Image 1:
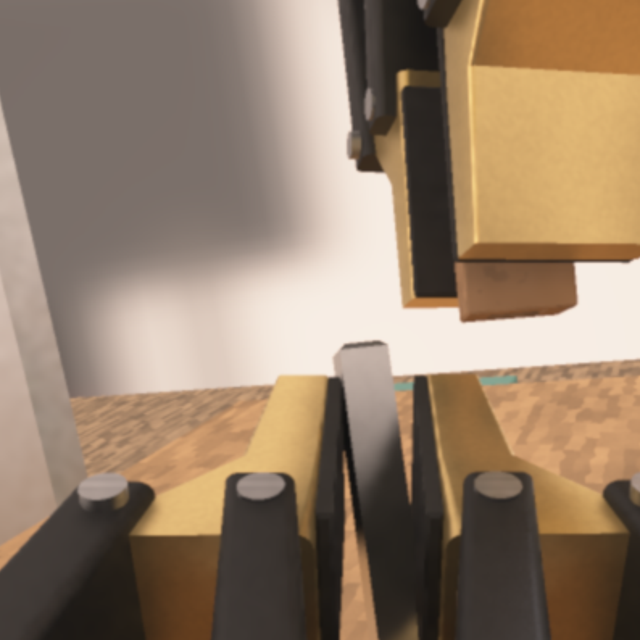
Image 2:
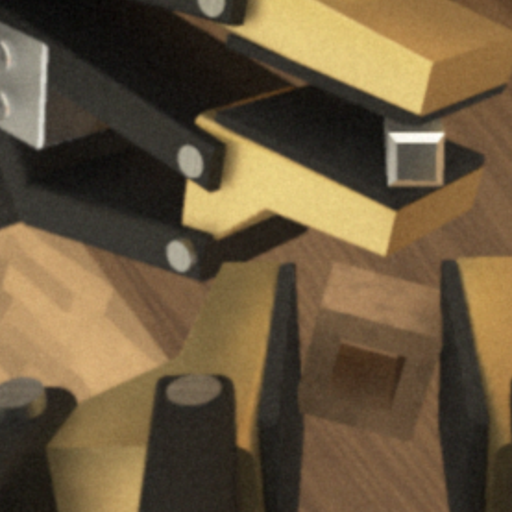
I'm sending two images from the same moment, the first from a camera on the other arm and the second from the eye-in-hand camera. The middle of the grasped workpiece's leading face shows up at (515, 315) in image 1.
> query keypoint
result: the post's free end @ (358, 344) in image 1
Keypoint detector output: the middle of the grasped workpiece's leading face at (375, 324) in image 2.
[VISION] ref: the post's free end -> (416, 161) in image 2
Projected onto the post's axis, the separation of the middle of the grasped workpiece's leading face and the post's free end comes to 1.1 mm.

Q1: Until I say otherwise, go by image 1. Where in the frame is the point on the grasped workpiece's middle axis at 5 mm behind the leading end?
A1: (512, 276)
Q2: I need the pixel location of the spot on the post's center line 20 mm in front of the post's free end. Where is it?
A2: (338, 195)
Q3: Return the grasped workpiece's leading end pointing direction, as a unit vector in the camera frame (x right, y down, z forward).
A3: [0.08, 1.00, -0.02]
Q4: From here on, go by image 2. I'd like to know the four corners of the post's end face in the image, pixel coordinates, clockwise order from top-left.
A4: (396, 142), (436, 142), (435, 180), (396, 180)
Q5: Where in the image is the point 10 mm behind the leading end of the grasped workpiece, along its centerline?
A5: (367, 366)
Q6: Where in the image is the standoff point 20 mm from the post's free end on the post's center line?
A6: (426, 221)
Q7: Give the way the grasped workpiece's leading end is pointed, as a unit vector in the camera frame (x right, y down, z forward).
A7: [0.14, -0.39, 0.91]
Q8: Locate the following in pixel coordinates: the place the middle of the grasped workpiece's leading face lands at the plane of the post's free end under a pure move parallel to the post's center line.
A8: (375, 321)
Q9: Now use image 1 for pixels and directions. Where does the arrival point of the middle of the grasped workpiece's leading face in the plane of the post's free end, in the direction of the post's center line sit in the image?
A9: (517, 323)
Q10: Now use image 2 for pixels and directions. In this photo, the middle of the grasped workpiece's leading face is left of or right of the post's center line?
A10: Left
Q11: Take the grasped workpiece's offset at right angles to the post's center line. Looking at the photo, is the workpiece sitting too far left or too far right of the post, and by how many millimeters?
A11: Too far left, 6.1 mm
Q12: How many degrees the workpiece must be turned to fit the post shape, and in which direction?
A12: 13.9° counterclockwise
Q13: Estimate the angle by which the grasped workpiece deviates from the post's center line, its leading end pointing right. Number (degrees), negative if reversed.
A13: +5.6
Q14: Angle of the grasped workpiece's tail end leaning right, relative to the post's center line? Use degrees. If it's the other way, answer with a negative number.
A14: -5.6
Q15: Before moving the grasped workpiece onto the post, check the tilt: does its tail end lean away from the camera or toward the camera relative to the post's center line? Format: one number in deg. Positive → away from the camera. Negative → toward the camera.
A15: +1.6
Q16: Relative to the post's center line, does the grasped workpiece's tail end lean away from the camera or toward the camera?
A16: Away
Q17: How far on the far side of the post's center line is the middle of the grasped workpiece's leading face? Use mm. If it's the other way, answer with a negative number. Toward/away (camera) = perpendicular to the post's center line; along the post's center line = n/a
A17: +19.6
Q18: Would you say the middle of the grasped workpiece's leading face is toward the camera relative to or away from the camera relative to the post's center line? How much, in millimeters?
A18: Away, 19.6 mm
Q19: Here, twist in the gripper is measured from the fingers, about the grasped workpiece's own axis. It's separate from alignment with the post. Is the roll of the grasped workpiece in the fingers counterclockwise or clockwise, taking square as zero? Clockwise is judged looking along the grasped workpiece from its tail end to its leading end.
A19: Clockwise
